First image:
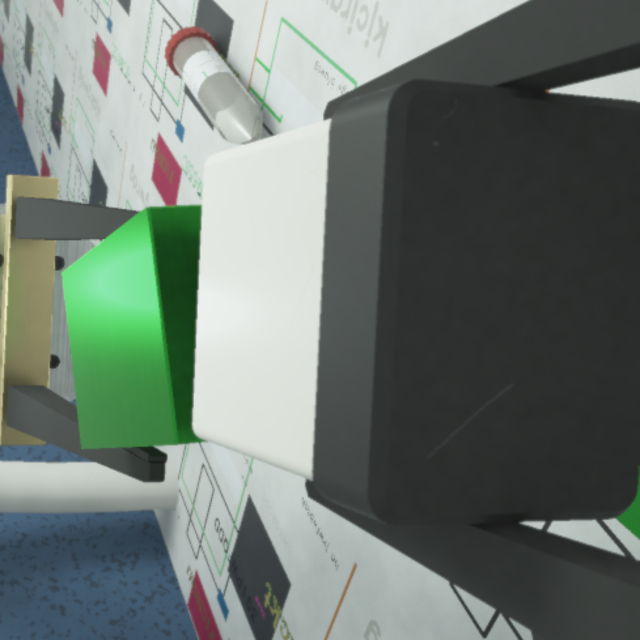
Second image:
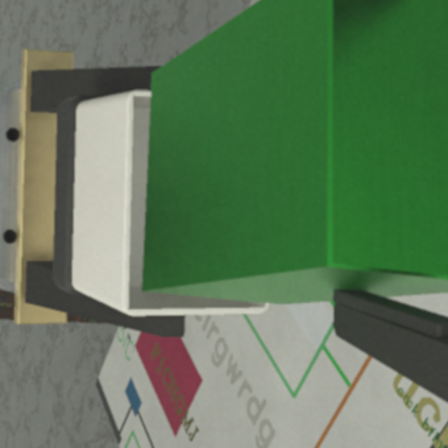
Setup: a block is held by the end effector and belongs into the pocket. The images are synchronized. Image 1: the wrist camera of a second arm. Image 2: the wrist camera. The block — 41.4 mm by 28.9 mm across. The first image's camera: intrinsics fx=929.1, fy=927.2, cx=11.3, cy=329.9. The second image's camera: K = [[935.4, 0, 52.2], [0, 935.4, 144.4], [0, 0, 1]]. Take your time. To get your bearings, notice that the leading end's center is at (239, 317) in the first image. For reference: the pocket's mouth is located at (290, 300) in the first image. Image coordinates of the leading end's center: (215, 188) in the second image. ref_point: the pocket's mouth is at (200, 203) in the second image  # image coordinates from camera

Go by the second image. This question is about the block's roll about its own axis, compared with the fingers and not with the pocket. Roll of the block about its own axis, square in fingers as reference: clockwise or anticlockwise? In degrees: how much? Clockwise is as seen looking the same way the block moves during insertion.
6° clockwise
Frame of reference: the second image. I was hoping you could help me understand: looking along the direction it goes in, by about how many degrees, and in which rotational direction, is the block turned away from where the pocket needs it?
6° clockwise
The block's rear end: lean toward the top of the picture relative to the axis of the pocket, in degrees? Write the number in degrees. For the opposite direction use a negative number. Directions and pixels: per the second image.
11
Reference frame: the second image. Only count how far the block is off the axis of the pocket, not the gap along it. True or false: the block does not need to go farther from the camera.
False
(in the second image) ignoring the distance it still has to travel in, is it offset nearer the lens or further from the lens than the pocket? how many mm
nearer the lens, 2.7 mm
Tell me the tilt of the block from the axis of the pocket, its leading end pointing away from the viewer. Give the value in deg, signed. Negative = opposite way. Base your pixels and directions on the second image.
-2
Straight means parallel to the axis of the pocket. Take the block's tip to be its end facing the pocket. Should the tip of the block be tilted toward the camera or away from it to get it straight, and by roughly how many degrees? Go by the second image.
Away from the camera, 2°
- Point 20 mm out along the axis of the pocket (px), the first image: (233, 298)
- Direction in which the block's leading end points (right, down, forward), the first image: [0.20, -0.14, -0.97]
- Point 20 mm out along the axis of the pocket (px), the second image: (245, 208)
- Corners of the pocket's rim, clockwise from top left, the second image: (133, 95), (270, 102), (265, 307), (128, 309)
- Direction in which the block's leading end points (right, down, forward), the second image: [-0.30, 0.20, 0.93]
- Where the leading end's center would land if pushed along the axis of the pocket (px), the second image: (189, 187)
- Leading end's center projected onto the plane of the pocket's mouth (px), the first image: (276, 320)
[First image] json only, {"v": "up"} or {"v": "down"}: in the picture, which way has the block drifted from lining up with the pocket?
{"v": "down"}
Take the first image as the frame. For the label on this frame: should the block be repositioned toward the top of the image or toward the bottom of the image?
Top
